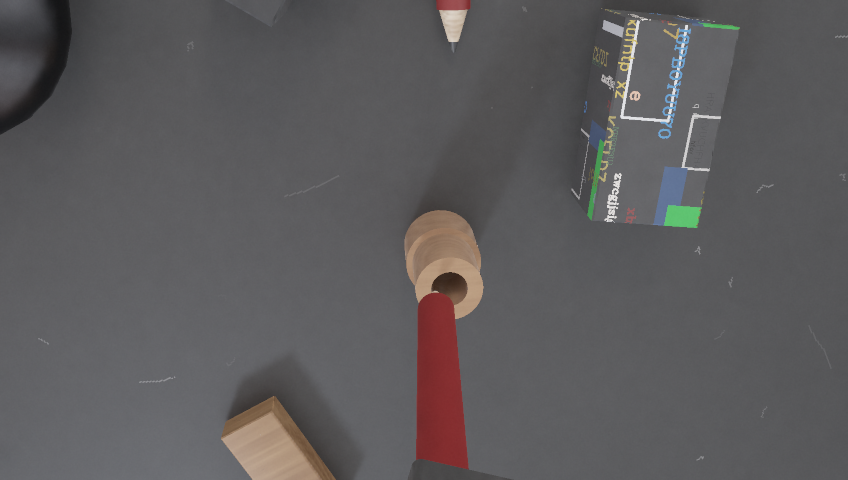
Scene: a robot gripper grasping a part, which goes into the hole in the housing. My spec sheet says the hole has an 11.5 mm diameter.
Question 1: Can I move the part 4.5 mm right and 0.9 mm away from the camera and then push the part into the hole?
Not yet. Swing the part's back end 3° right, pivoting on its leading end. Then make that move, and guide it straight in.
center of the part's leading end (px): [435, 291]
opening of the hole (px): [449, 289]
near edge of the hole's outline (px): [446, 272]
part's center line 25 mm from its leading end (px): [436, 325]
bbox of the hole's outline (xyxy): [431, 272, 467, 305]
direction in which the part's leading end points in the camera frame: [0.00, -0.33, 0.94]
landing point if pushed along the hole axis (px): [434, 289]
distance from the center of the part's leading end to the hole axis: 4.6 mm
